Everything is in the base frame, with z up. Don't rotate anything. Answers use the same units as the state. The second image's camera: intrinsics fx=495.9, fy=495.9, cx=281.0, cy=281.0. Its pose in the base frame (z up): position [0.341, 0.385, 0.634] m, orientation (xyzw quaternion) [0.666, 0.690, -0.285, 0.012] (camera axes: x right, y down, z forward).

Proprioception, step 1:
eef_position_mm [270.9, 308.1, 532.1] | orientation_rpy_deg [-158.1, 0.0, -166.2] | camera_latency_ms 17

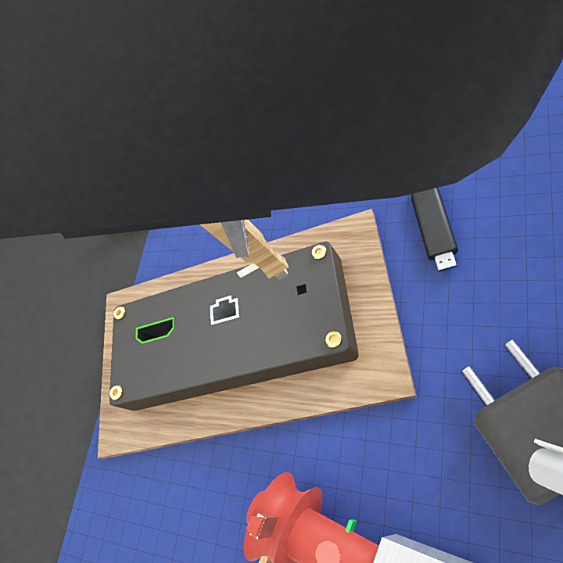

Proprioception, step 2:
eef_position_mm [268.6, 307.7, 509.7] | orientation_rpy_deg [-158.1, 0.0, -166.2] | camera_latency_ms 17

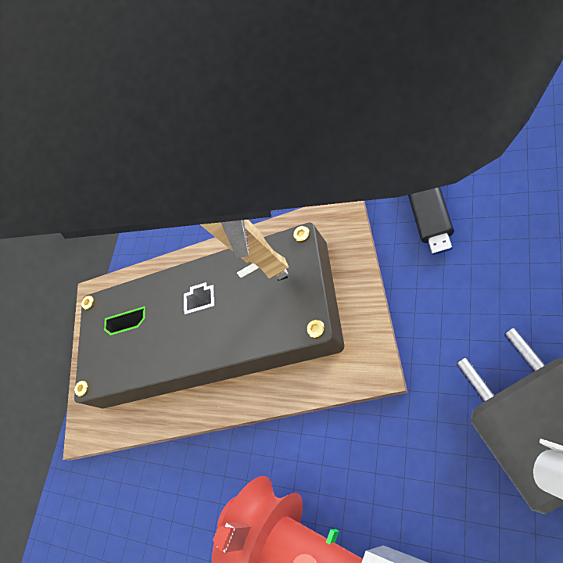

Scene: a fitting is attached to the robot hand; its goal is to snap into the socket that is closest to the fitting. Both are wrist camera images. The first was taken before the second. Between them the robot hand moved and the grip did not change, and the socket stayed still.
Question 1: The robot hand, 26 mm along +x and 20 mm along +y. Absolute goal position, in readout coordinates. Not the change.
[294.6, 327.7, 509.7]

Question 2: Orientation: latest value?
[-158.1, 0.0, -166.2]
